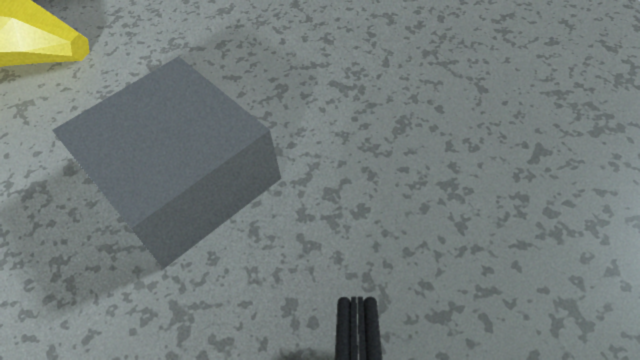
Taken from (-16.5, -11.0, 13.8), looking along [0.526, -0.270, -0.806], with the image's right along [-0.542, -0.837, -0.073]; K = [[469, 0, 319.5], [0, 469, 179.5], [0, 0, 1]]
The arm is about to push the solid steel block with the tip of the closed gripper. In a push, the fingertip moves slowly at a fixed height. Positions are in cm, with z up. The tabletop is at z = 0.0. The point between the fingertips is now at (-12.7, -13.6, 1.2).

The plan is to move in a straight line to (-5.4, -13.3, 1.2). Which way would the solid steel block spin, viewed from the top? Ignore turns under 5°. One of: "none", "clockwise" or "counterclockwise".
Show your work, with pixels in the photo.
The push goes from (357, 311) to (230, 151).
In the photo, it goes mostly up.
The center of mass is at (171, 155).
The push's line passes right of the center of mass.
Pushing up, right of the center of mass, turns it counterclockwise.
Answer: counterclockwise

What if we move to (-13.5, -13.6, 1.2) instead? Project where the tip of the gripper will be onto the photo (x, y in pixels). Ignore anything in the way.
(374, 335)
